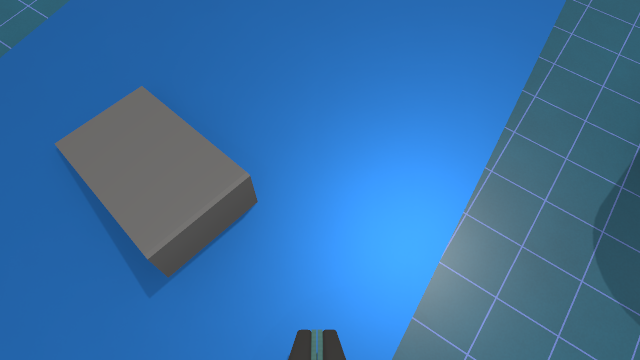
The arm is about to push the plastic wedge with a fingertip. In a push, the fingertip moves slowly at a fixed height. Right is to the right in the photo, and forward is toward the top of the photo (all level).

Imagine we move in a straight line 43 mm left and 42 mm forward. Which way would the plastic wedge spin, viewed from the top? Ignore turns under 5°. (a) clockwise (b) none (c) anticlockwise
b

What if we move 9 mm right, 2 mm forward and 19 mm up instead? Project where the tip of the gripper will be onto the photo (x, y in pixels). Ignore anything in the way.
[349, 318]
